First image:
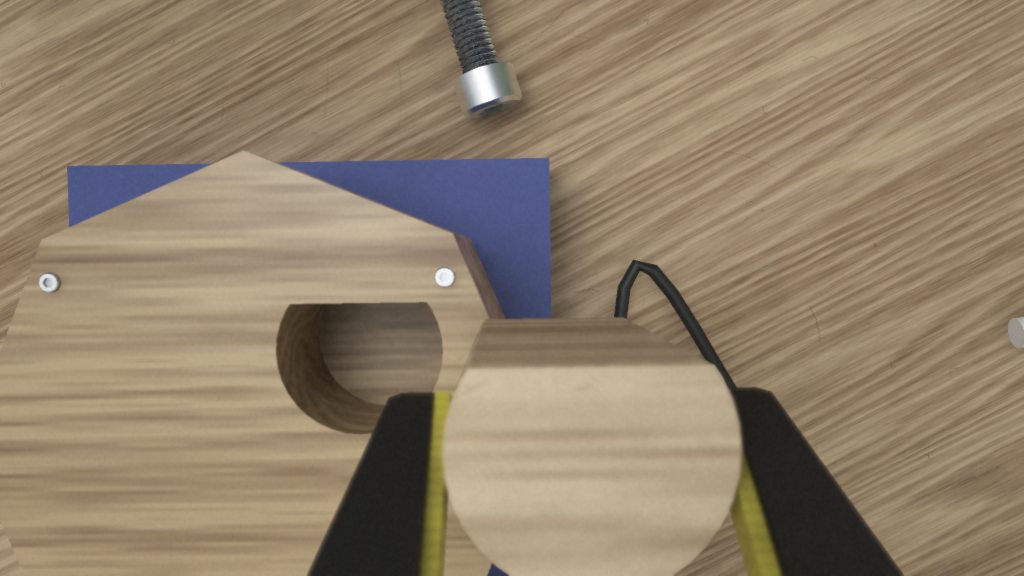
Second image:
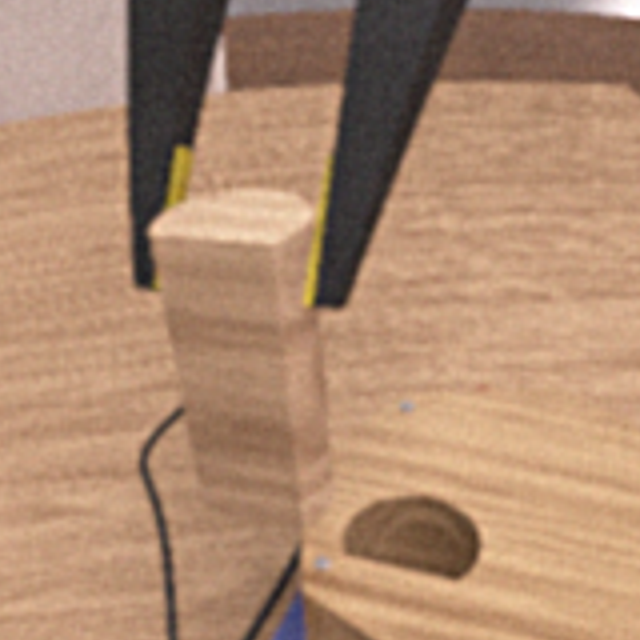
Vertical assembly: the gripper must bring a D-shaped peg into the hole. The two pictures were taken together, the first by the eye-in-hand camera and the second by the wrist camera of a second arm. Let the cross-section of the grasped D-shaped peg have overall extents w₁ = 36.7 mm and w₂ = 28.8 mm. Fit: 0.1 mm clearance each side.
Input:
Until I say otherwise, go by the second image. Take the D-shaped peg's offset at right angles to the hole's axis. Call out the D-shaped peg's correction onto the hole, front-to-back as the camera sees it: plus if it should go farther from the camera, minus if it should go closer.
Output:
-19.7 mm
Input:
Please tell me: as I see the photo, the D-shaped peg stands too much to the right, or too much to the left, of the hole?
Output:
Too much to the left
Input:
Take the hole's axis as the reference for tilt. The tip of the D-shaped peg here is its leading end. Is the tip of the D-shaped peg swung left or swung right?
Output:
It's swung right.
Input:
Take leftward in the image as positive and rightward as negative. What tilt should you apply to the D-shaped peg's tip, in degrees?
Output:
2°
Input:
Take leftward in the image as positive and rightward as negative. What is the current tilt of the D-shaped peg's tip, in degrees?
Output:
-2°
